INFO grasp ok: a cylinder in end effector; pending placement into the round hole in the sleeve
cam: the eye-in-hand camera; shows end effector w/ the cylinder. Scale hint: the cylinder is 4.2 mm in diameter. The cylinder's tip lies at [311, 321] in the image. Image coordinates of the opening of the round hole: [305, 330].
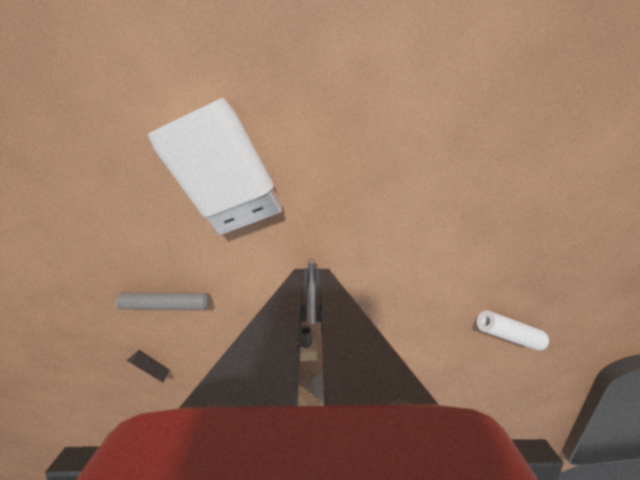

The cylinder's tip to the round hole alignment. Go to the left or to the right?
left

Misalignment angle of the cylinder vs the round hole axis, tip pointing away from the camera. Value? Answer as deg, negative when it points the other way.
+1

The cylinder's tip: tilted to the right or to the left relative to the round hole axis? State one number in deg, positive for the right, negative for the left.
-2

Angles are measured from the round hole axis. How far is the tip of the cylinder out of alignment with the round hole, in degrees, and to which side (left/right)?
2 degrees, left
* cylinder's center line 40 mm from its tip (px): [311, 272]
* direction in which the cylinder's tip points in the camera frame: [-0.01, 0.81, 0.59]
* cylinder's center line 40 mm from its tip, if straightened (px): [309, 272]
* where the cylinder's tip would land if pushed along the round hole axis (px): [312, 330]
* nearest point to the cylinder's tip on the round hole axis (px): [304, 321]
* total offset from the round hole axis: 5 mm
